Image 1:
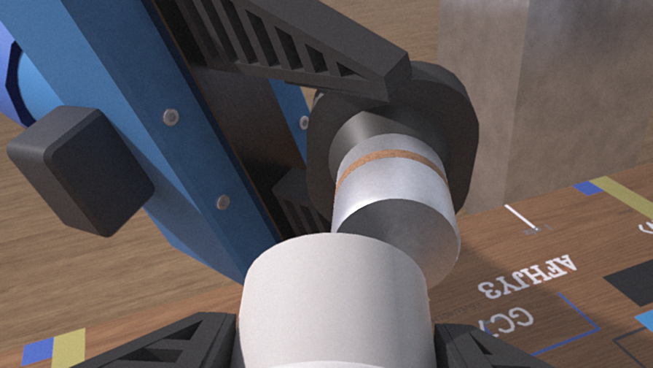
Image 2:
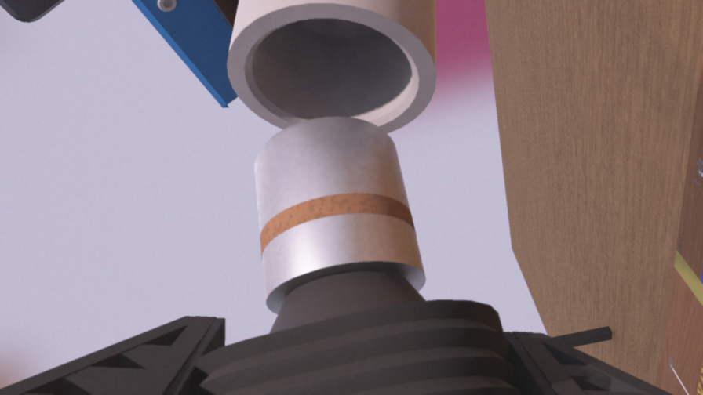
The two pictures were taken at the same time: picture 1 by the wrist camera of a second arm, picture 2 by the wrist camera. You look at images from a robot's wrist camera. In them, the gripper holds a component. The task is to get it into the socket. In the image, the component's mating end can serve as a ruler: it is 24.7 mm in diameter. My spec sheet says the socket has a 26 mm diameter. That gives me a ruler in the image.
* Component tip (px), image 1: [394, 250]
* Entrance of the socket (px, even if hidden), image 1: [335, 293]
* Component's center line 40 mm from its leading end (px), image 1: [388, 152]
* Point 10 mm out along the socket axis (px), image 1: [336, 251]
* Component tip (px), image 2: [325, 158]
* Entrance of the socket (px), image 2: [331, 82]
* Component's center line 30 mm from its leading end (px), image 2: [351, 325]
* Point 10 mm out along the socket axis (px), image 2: [326, 134]
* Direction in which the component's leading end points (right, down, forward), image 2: [-0.15, -0.87, 0.47]
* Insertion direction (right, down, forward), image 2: [0.06, -0.89, 0.46]
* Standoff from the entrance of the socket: 7 mm
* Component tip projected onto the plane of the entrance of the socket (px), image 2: [328, 125]
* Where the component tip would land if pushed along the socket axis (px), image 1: [397, 281]
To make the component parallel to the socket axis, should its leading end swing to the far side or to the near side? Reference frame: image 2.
Near side
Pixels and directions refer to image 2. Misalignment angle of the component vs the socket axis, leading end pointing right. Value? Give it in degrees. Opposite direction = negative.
-11.9
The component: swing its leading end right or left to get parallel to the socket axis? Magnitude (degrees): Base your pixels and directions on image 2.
Right, 11.9°
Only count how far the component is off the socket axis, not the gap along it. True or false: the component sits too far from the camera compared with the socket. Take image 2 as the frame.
True
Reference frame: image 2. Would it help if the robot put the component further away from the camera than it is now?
No
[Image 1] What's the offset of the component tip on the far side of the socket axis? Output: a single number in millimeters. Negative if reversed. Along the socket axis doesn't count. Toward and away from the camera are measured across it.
-3
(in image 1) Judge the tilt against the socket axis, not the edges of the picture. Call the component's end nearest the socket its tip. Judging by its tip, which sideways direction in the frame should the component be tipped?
Right
